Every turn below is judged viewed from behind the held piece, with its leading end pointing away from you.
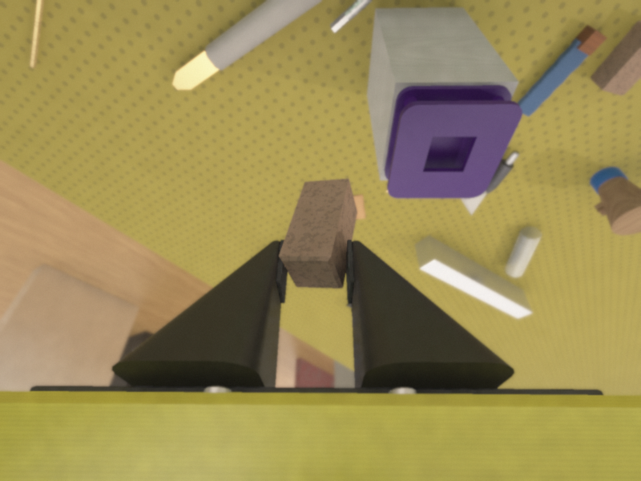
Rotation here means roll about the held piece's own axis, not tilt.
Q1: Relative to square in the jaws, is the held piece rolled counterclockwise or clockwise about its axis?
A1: Counterclockwise
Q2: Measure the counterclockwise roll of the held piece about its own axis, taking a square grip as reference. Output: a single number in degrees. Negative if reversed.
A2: 15
